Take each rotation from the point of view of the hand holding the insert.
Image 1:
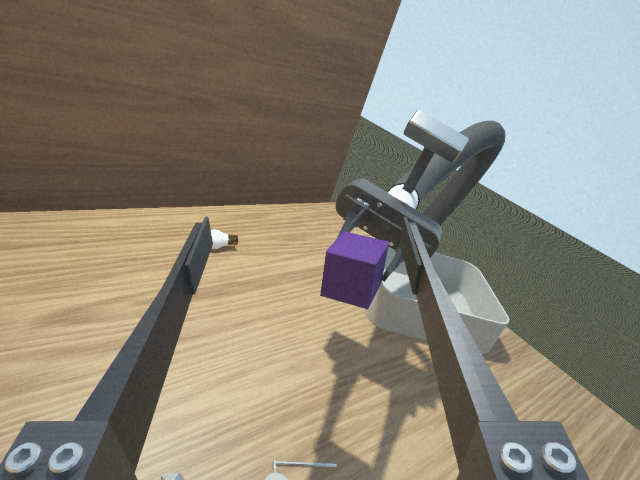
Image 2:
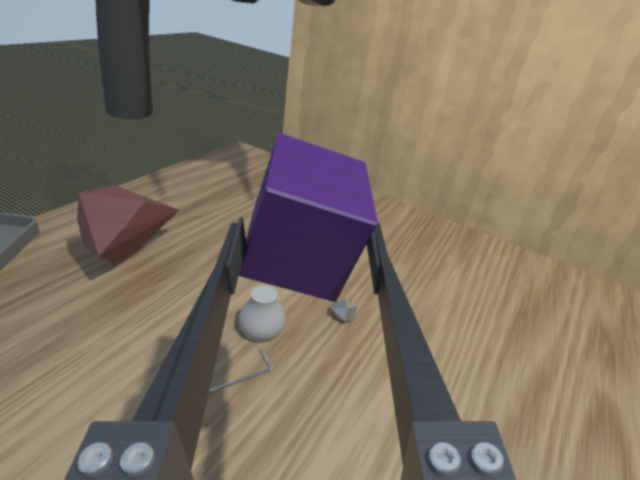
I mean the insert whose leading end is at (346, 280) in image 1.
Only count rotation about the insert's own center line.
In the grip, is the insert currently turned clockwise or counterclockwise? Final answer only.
clockwise

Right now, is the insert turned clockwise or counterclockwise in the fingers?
clockwise
